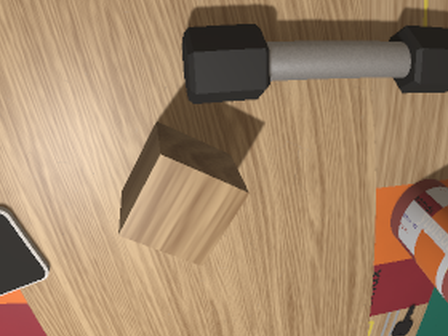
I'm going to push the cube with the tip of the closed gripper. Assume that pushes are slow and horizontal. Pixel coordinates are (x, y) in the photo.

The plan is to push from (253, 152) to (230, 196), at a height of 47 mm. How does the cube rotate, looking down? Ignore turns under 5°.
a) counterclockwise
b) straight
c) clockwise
c

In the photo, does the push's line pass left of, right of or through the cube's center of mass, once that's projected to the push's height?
Right of it
